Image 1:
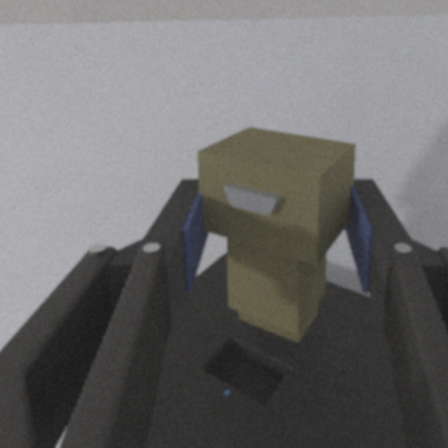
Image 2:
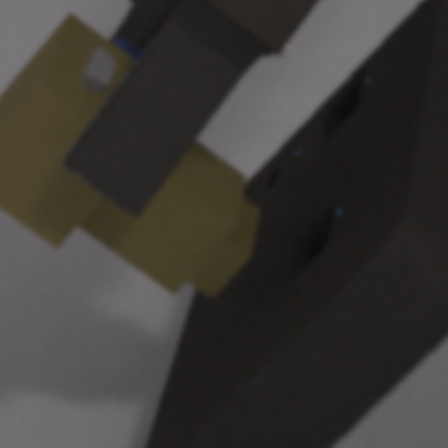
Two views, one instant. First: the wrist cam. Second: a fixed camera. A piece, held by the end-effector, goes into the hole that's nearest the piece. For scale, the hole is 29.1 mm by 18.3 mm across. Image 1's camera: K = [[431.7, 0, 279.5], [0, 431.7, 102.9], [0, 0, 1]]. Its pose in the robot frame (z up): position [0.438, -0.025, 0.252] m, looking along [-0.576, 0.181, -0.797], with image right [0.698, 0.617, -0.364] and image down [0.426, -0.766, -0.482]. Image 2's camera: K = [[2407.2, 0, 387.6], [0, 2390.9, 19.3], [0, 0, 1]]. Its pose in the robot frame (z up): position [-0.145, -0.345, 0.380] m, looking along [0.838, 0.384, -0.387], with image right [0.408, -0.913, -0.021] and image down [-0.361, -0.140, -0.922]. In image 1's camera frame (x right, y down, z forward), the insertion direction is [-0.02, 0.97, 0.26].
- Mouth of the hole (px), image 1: [246, 367]
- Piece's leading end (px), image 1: [278, 318]
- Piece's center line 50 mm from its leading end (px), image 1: [278, 209]
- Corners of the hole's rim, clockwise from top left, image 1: [231, 337], [290, 367], [265, 403], [203, 368]
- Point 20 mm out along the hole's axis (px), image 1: [246, 325]
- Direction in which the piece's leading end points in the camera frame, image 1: [0.00, 0.97, 0.23]
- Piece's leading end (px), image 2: [236, 254]
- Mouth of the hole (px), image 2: [309, 243]
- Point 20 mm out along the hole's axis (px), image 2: [253, 199]
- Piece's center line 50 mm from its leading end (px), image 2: [92, 148]
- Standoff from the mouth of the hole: 11.6 mm
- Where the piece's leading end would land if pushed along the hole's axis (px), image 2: [269, 279]
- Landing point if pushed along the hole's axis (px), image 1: [277, 340]
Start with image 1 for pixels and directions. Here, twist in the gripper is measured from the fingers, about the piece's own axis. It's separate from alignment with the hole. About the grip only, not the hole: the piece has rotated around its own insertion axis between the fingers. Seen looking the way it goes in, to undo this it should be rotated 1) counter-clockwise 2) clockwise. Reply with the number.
1
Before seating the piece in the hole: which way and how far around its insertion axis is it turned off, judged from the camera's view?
counterclockwise 2°
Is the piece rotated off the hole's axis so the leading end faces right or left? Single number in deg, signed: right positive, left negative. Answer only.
1
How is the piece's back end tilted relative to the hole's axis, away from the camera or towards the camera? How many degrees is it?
Away, 2 degrees
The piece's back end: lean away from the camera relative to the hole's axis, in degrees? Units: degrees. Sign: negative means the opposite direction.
2
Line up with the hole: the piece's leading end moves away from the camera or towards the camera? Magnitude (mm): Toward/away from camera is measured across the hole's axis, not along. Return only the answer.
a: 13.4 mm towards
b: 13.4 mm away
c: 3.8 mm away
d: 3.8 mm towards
a
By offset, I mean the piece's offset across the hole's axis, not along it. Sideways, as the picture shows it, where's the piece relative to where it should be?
Too far right
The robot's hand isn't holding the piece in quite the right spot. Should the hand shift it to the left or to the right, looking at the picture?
It should shift it to the left.
